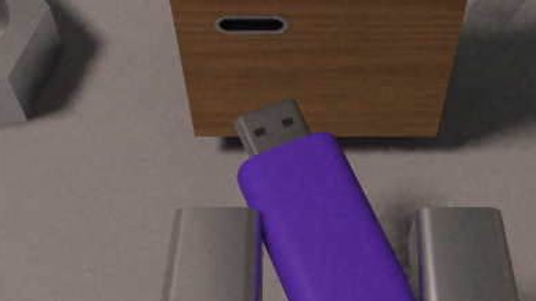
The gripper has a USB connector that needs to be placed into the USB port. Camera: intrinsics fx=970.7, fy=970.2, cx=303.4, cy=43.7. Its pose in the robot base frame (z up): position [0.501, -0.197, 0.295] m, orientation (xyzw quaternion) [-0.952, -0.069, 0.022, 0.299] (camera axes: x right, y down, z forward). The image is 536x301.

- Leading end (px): (264, 110)
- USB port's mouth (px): (251, 24)
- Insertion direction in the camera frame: [0.00, -0.82, 0.57]
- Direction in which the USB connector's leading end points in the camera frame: [-0.39, -0.75, 0.53]
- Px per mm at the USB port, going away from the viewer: 4.4
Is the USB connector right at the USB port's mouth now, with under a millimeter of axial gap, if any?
No
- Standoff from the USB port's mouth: 13.3 mm
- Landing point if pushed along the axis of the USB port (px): (266, 25)
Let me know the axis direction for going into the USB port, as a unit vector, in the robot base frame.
[-0.14, 0.99, 0.00]
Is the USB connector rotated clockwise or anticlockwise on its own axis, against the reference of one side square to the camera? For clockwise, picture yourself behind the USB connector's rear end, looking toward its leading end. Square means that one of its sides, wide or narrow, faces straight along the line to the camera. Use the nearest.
Clockwise
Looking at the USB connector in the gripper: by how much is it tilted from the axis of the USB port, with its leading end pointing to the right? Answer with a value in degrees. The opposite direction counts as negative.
-23
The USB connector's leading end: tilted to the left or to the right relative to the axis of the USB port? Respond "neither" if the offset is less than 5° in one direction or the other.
Left
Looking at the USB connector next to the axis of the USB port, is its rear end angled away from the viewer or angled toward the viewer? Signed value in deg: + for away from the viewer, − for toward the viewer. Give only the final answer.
-2
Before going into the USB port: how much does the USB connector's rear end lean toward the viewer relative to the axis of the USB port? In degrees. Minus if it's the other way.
2
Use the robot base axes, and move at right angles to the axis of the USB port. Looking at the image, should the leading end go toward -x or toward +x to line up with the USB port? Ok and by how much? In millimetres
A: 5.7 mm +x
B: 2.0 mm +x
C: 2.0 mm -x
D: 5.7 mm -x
C
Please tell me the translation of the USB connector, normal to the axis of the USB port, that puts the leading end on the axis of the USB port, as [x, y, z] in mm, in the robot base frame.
[-2.0, -0.3, 0.2]
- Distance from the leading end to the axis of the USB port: 2.0 mm
